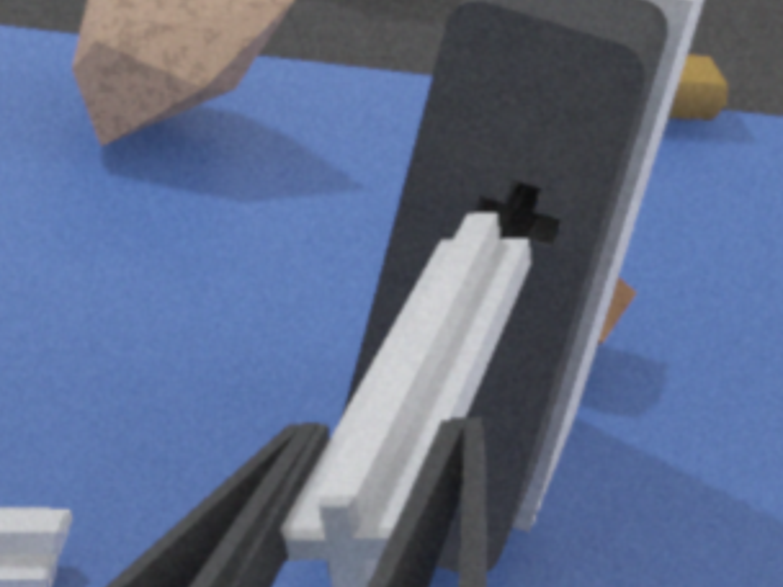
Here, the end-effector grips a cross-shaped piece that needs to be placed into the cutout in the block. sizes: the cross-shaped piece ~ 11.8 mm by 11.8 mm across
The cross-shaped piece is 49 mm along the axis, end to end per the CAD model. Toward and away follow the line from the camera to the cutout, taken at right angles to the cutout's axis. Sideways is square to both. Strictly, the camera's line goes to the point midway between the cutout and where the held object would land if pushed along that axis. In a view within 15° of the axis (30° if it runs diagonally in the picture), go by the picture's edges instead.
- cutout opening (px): (515, 221)
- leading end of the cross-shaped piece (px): (487, 249)
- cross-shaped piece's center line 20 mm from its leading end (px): (439, 347)
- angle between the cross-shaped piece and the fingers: 2.5 degrees
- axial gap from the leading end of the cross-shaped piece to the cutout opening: 8.4 mm
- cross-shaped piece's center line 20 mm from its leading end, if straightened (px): (432, 339)
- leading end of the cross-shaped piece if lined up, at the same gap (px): (496, 253)
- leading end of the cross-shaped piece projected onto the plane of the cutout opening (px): (506, 217)
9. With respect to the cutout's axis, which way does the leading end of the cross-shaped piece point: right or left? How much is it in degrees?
3.4 degrees left
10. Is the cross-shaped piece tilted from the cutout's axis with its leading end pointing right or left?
left
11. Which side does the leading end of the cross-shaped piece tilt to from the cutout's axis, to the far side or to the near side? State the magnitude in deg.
1.7 degrees to the near side
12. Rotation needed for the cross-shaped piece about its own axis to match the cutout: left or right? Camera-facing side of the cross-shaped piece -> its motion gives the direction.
right
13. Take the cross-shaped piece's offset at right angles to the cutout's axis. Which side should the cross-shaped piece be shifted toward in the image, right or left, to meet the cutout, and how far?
Right, 1.4 mm
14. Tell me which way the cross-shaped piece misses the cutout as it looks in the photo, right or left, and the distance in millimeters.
Left, 1.4 millimeters
